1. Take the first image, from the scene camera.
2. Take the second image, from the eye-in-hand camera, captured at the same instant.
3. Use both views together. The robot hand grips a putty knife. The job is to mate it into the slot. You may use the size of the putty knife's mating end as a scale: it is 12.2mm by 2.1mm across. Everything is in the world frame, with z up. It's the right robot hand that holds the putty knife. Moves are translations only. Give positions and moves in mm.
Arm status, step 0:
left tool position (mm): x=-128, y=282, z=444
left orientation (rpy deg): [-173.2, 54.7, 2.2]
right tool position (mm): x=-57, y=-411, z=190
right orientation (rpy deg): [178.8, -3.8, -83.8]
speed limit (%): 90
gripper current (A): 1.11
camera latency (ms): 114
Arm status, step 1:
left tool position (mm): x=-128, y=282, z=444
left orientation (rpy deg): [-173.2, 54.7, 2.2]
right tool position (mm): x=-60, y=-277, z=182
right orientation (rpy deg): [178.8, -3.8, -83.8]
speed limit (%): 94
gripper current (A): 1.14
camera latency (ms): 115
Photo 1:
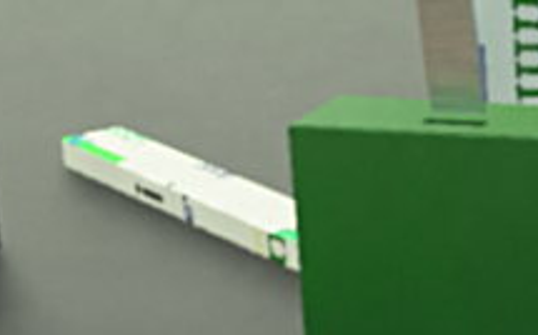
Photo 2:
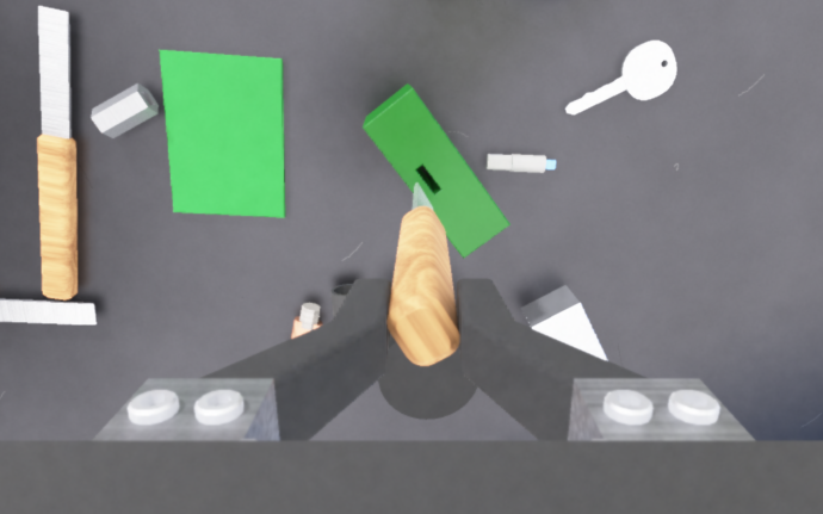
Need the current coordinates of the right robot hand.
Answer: x=-60, y=-277, z=182
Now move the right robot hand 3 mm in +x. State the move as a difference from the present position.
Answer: x=3, y=0, z=0
